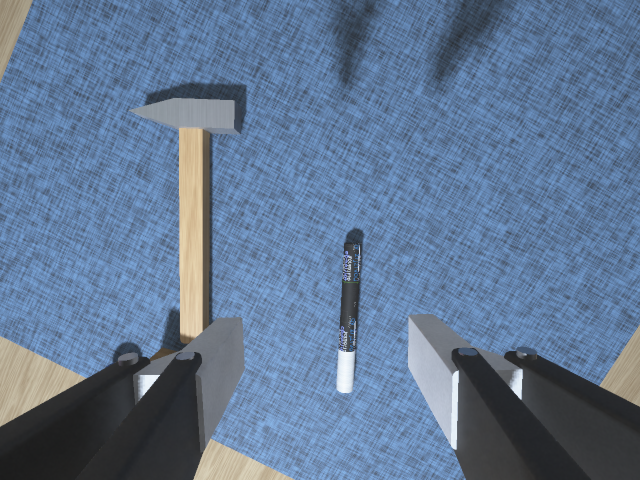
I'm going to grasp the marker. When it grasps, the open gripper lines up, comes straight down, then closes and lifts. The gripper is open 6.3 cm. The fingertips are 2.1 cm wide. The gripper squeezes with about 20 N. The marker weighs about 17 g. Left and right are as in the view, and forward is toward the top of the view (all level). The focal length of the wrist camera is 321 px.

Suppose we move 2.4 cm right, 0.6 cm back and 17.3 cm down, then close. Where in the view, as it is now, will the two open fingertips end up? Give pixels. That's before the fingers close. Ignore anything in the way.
(315, 270) and (384, 269)

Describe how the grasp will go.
It's held firmly, and lifts cleanly.

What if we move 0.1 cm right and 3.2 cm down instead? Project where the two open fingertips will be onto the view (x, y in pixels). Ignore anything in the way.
(261, 316) and (392, 314)

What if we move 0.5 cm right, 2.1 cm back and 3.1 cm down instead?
(270, 358) and (400, 356)

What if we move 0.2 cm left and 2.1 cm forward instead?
(237, 290) and (405, 287)

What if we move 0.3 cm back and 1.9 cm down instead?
(254, 331) and (396, 328)
